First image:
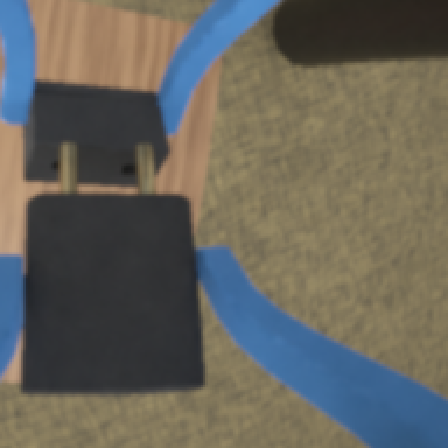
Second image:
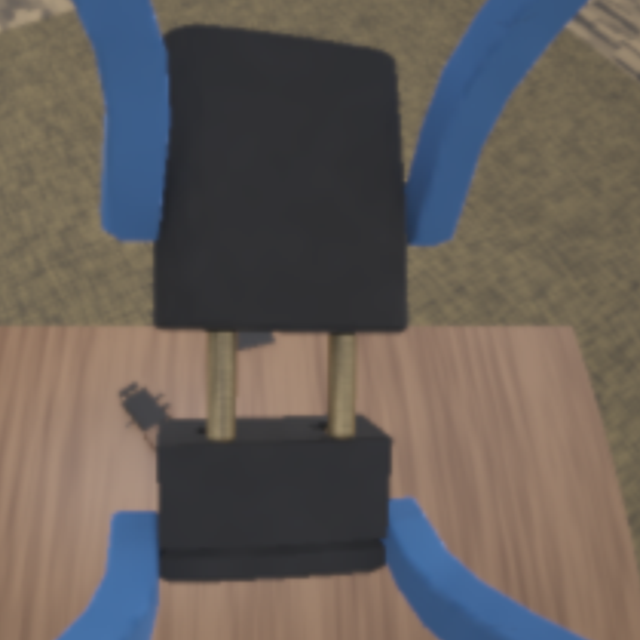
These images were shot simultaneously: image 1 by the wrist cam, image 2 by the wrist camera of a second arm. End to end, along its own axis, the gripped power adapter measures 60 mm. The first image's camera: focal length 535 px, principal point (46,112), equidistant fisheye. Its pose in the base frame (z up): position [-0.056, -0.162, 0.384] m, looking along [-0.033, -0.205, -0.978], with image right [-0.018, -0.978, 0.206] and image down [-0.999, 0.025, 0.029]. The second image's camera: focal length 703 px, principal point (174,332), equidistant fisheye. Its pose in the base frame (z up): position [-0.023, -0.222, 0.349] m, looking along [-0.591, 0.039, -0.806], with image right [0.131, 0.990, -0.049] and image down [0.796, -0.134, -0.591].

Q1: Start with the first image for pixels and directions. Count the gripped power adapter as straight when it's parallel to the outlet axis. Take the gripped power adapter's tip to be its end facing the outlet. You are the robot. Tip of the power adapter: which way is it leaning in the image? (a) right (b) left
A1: a
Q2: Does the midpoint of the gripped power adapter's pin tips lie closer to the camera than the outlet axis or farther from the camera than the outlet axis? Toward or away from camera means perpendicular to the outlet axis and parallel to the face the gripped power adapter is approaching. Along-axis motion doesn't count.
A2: closer
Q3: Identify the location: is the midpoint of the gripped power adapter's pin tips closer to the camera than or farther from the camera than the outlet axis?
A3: closer
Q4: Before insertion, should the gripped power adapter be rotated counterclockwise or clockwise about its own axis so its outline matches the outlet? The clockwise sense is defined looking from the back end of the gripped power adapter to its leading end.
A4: clockwise
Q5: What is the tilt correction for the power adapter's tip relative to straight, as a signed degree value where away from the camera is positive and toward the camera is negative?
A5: +7°
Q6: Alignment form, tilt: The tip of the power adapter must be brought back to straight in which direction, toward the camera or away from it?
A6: The tip must be brought back 7° away from the camera.
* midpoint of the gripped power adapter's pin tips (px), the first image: (106,145)
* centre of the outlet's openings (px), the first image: (96,168)
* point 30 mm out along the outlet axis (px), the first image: (108,270)
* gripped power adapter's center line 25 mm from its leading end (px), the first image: (110,239)
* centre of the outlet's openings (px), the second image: (269,428)
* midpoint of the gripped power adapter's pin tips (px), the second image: (282,439)
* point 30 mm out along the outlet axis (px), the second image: (268,242)
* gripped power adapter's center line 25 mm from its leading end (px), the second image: (284,270)
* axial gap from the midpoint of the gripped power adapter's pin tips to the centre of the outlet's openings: 0.9 mm
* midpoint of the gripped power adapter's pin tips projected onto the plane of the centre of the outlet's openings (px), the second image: (282,445)
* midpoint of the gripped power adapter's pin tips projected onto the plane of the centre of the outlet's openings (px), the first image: (105,143)
